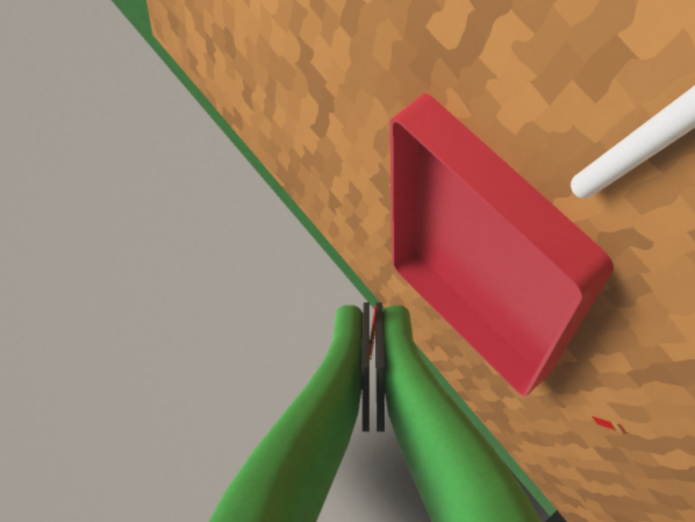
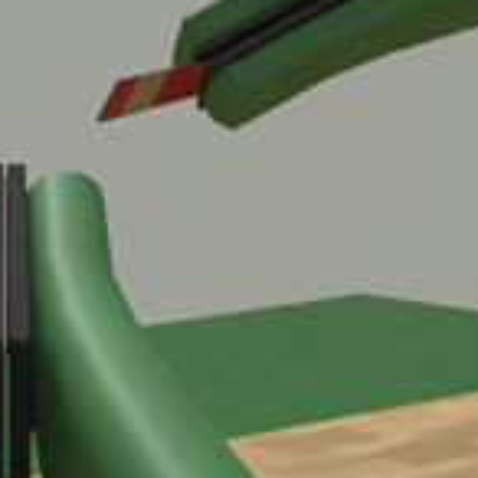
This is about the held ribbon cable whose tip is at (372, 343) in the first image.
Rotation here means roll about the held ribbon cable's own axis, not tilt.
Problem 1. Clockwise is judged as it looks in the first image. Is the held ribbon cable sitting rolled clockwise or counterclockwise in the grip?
clockwise
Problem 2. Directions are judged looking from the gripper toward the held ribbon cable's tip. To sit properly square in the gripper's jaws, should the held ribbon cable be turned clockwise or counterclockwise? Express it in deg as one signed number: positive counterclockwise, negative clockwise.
+8
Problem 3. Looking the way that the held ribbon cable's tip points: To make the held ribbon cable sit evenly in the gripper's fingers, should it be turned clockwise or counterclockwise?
counterclockwise
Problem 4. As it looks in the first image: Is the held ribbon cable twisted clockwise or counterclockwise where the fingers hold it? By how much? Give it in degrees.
clockwise, 8 degrees
